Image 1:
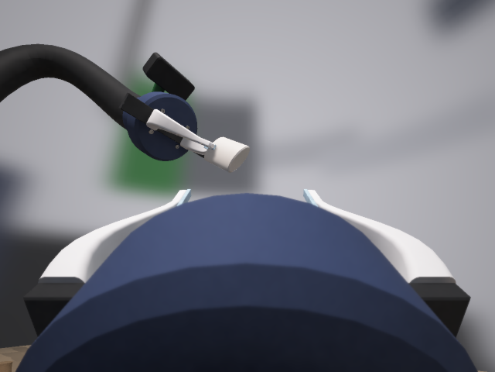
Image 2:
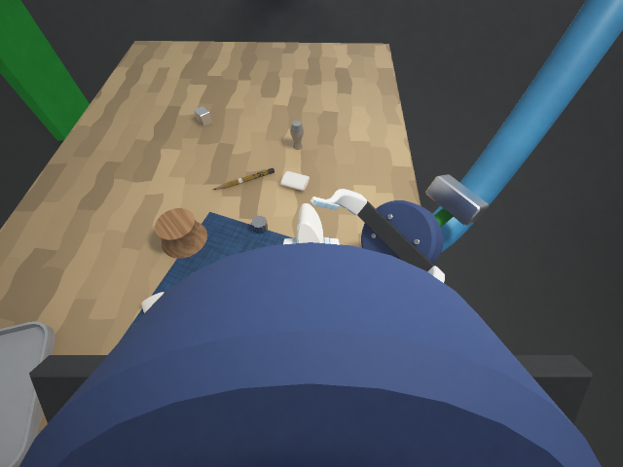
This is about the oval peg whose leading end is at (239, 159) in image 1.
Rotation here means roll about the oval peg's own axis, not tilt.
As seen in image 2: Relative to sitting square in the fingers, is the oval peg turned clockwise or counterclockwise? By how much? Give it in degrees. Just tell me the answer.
counterclockwise, 16.1°

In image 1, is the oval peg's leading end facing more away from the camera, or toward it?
toward

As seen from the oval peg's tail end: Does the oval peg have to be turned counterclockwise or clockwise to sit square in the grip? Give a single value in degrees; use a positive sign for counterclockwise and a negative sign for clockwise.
-16.1
